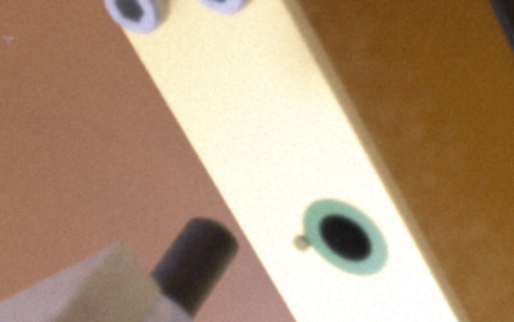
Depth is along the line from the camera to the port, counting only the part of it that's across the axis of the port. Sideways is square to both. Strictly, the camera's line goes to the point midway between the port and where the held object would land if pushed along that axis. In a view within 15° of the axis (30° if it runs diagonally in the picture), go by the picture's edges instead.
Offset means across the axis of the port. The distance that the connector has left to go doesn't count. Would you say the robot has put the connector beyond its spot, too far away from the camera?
No
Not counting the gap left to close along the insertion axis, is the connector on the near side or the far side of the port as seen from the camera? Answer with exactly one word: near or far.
near
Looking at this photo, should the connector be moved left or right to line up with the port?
It should be moved right.
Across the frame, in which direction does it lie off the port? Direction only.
left
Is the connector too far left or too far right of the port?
left
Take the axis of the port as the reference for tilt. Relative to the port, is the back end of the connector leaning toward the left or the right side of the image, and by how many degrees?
Toward the right side, 6.6 degrees
